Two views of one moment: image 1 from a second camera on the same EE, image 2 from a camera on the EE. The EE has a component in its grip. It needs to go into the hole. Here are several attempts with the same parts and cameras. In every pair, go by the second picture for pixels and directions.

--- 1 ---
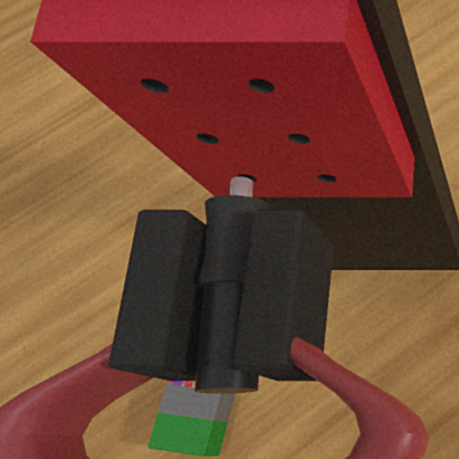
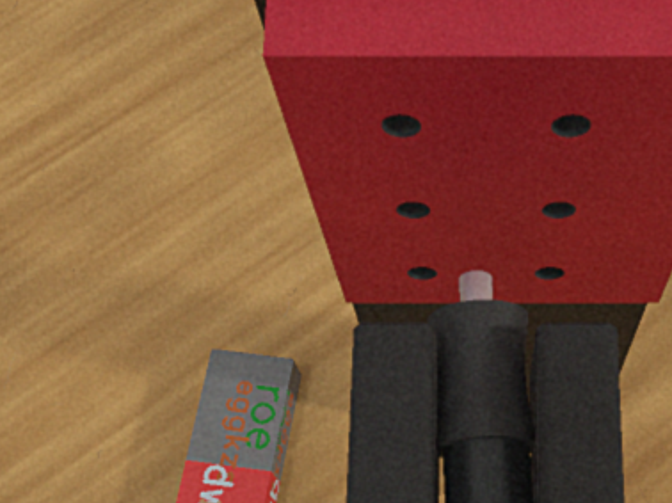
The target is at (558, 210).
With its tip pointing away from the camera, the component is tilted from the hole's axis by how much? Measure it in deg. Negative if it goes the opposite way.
-1
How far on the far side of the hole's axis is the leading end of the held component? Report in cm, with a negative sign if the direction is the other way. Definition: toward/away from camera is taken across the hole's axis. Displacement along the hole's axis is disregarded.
+0.02
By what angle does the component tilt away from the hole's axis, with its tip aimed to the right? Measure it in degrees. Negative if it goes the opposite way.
-3
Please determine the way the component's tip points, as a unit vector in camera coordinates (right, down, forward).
[-0.06, -0.96, 0.27]

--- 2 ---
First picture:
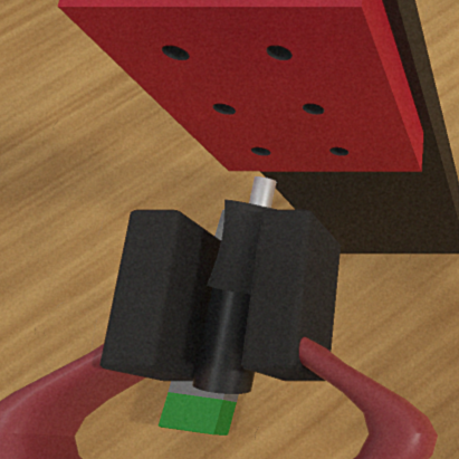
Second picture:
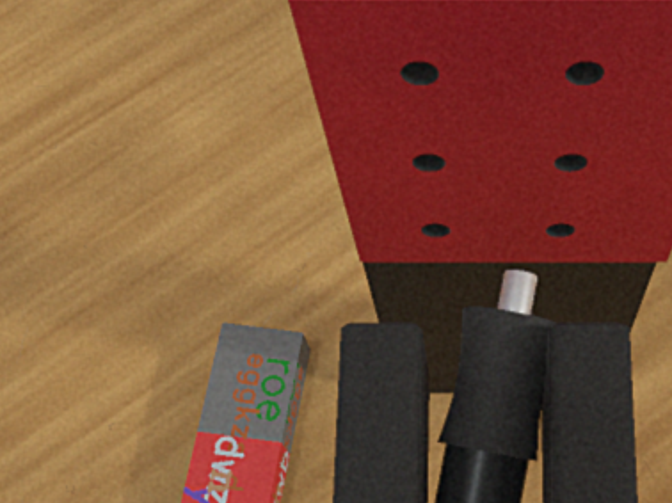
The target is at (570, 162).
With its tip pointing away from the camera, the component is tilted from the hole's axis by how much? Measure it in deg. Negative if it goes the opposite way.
-14
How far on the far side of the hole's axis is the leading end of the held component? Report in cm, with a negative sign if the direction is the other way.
-0.30
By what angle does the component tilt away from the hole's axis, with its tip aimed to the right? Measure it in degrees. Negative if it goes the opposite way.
+12
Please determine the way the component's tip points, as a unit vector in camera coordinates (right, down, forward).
[0.19, -0.98, 0.04]

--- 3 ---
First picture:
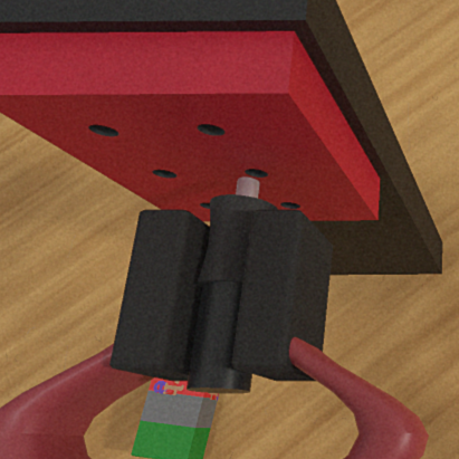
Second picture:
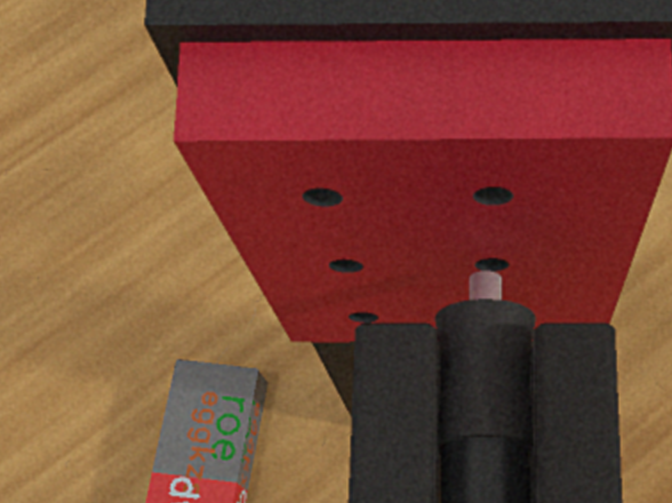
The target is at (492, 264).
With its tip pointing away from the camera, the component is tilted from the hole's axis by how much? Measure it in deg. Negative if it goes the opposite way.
+2
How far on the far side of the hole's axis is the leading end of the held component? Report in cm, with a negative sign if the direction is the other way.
-0.10
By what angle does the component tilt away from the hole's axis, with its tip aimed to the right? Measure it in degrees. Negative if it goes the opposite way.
0
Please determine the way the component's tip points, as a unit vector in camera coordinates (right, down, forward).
[0.00, -0.96, 0.29]

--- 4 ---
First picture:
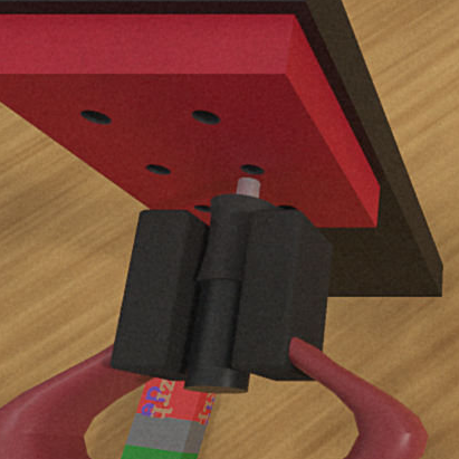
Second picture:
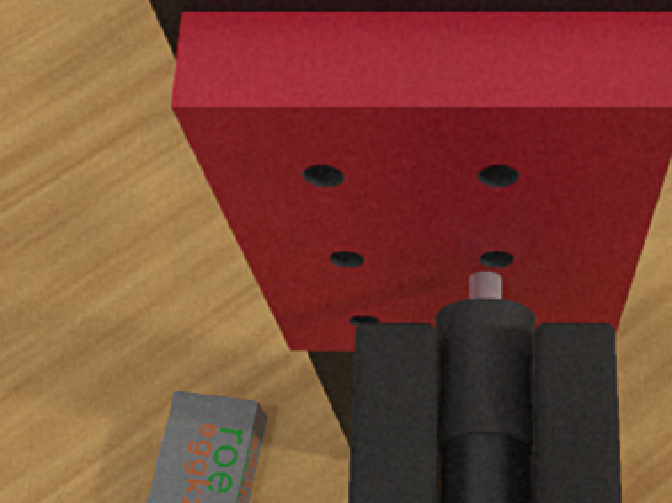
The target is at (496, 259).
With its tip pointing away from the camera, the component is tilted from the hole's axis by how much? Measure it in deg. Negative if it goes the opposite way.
0
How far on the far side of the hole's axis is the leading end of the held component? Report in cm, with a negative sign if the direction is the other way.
+0.23
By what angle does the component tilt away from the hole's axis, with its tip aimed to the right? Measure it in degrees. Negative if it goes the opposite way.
0
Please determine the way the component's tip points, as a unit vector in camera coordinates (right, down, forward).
[0.00, -0.95, 0.32]

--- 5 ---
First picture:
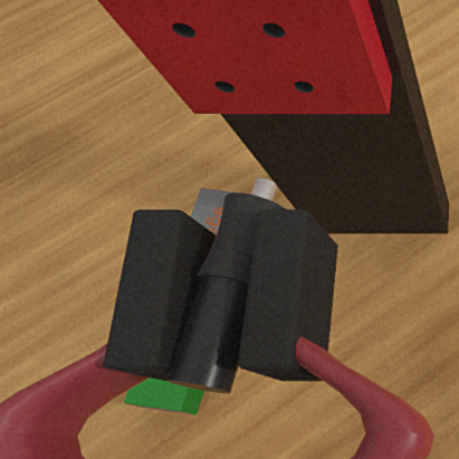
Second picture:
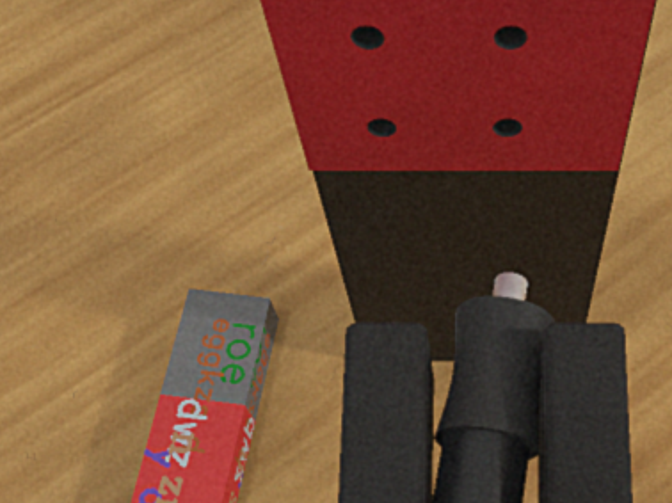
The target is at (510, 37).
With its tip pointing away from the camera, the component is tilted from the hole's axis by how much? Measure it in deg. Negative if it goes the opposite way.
0
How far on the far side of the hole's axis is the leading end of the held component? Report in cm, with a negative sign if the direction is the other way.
+0.75
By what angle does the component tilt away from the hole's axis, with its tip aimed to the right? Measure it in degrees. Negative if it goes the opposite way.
+8
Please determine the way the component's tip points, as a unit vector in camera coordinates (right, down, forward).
[0.14, -0.93, 0.35]
